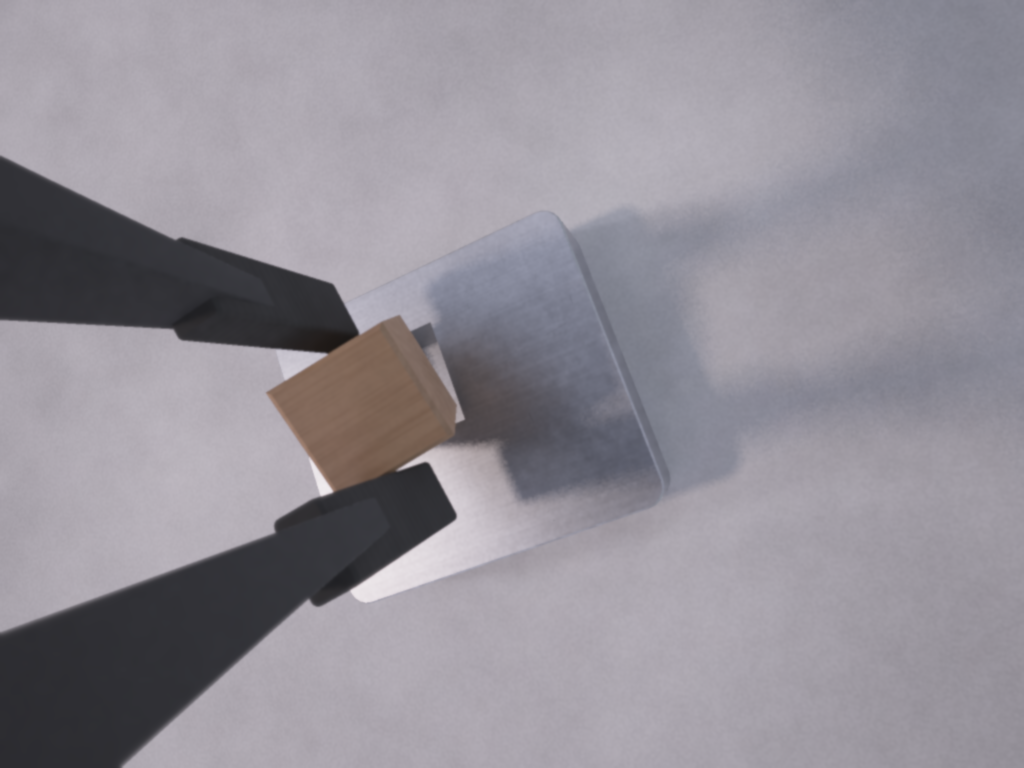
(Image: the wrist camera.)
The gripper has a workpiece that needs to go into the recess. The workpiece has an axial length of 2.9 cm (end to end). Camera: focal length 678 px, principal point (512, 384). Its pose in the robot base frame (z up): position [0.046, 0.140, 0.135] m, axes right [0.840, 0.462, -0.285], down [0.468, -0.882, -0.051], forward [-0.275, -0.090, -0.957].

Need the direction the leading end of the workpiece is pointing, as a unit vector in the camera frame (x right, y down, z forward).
[-0.07, -0.14, 0.99]
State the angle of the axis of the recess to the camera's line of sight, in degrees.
26°
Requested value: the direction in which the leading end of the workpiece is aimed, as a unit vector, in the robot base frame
[-0.39, 0.00, -0.92]
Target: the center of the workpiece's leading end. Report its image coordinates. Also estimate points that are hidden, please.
(383, 387)
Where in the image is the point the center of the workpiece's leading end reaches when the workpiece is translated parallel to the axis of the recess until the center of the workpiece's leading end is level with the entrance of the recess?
(402, 389)
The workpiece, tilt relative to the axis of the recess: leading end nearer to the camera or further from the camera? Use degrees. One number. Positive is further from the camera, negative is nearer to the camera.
21
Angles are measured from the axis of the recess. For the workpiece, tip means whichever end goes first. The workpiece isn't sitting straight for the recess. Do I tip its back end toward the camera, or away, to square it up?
Away
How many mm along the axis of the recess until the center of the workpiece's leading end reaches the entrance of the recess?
8.2 mm
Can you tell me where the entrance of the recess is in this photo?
(402, 389)
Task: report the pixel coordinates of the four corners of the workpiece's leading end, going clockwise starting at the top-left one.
(315, 371), (398, 320), (451, 402), (369, 452)
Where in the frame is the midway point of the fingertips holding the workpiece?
(378, 406)
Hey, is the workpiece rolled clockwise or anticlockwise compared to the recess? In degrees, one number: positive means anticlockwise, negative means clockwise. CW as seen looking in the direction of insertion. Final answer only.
9
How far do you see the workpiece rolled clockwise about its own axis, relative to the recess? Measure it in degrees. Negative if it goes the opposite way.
-9
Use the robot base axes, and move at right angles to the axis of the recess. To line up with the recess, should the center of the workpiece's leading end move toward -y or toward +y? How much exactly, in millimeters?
-y, 0.1 mm
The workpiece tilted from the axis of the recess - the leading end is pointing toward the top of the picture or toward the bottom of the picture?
Up
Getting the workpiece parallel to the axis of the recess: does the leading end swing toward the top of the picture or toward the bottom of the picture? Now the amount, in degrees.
Down, 9°
